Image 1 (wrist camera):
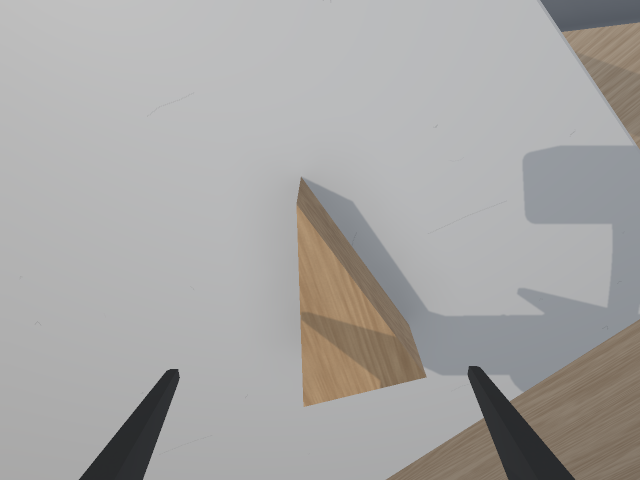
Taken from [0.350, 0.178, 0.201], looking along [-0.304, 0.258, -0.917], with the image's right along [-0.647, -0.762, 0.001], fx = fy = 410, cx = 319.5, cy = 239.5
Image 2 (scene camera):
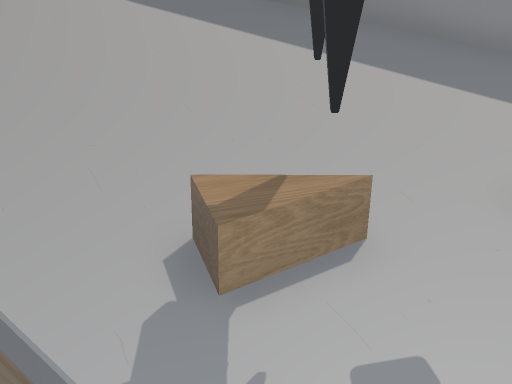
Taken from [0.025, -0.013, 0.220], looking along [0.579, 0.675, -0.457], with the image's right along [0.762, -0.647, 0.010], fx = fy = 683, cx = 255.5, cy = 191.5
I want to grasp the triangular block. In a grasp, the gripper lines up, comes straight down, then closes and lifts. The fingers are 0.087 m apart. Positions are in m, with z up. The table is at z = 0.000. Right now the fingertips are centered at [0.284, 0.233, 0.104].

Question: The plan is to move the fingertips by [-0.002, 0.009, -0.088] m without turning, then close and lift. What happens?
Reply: It's held firmly, and lifts cleanly.

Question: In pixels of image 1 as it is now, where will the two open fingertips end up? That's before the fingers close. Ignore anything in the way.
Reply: [224, 262] and [396, 260]

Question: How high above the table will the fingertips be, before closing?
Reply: 0.016 m

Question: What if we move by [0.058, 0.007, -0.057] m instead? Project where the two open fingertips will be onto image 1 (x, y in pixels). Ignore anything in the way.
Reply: [100, 190] and [324, 187]

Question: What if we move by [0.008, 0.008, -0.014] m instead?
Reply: [156, 340] and [418, 338]

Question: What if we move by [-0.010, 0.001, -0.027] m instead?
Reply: [221, 340] and [457, 337]

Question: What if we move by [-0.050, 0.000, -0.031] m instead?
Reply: [294, 393] and [508, 391]
